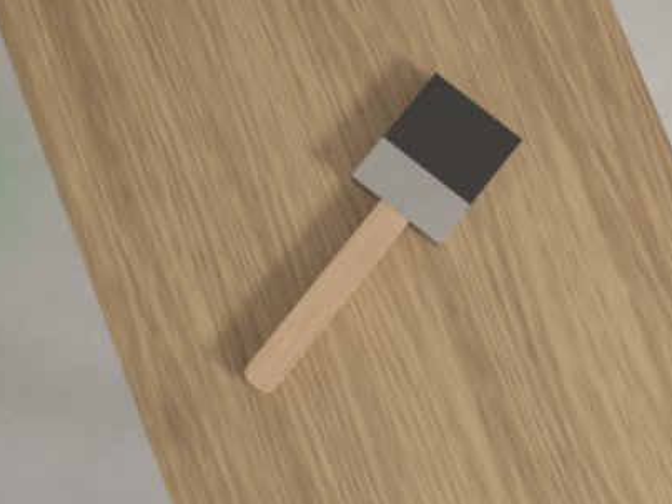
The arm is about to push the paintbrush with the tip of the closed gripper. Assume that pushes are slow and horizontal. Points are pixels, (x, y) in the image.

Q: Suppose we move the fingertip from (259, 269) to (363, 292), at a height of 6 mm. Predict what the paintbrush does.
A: It slides, and turns counterclockwise by about 20° (seen from above).
